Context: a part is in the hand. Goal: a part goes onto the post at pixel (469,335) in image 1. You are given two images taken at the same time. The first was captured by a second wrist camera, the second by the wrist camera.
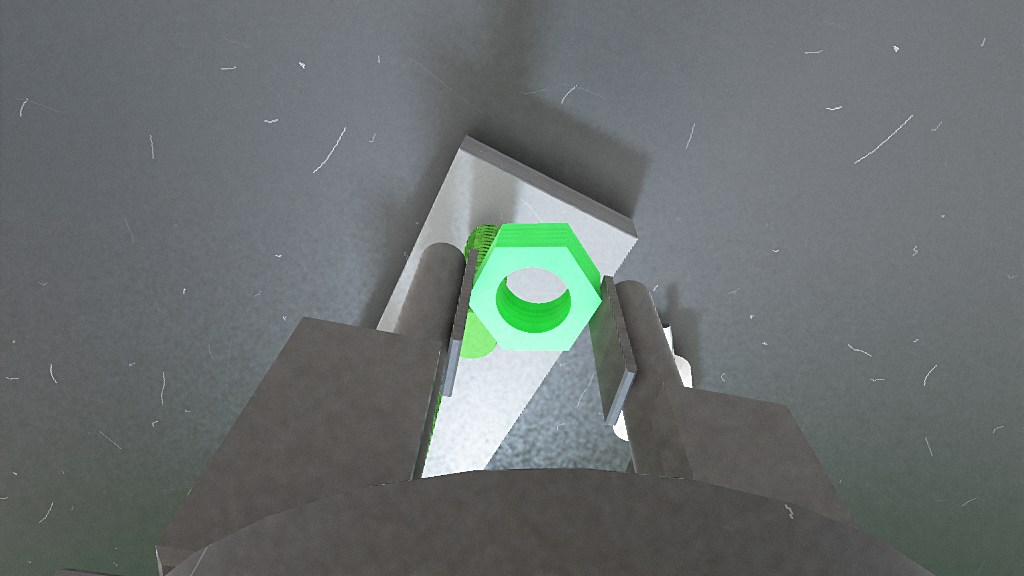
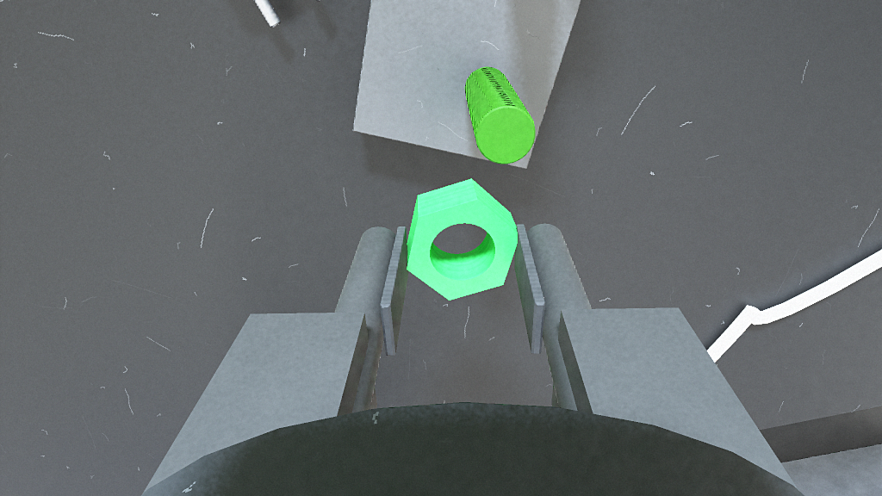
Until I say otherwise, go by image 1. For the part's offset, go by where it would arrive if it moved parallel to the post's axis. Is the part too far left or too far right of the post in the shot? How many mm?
Right, 14.5 mm
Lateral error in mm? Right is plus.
14.5 mm
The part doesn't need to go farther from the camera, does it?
Yes, it does.
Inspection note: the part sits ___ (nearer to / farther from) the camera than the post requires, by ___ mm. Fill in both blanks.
Nearer to, 23.1 mm
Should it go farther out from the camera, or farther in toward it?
Farther out from the camera, 23.1 mm.
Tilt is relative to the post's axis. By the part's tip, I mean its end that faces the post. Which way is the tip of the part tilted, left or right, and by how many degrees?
Right, 3 degrees
